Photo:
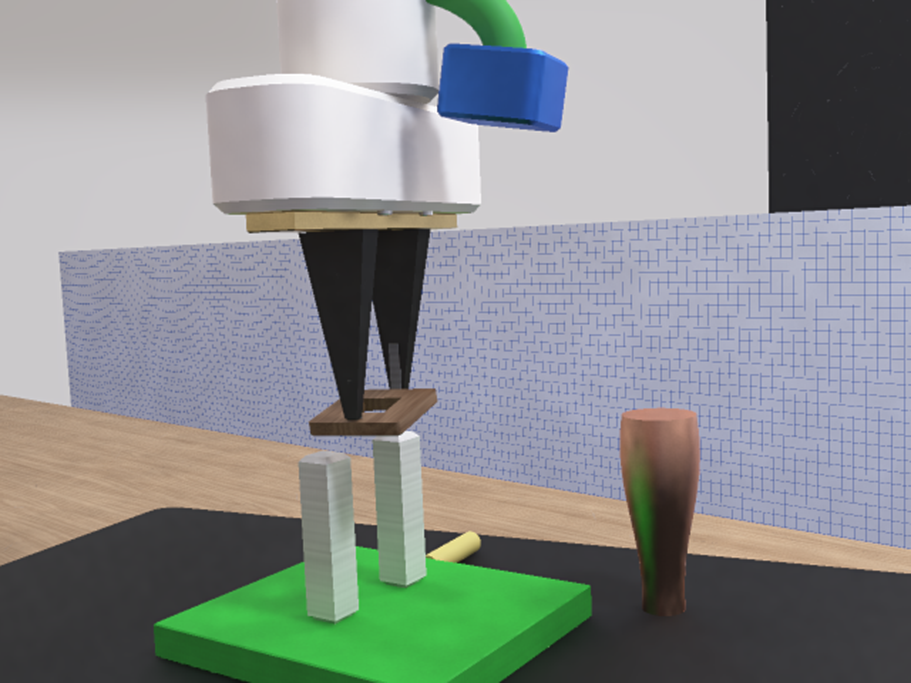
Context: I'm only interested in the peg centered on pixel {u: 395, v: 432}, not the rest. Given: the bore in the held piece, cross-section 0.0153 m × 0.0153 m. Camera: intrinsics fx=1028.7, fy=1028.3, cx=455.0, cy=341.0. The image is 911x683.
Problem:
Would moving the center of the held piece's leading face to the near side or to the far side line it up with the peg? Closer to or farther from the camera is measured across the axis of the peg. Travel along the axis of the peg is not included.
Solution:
far side
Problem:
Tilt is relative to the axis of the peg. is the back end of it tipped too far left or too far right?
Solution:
left
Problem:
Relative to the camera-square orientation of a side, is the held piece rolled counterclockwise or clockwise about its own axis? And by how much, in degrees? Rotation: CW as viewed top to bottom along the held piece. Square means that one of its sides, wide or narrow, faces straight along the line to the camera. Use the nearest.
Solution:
28.4 degrees clockwise
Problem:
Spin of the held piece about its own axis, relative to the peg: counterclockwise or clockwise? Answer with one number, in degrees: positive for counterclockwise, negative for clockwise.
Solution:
12.0
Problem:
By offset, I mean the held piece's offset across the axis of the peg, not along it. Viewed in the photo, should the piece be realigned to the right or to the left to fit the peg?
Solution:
Right
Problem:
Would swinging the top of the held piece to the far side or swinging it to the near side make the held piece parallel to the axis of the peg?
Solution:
far side
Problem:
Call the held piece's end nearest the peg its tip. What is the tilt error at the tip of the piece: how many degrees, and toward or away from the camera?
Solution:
8.7° away from the camera
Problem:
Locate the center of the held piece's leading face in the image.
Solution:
(375, 418)
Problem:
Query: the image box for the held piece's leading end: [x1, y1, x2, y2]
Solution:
[309, 401, 439, 436]
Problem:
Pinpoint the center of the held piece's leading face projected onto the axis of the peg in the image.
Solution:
(394, 403)
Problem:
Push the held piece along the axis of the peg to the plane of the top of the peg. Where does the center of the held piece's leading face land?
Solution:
(377, 449)
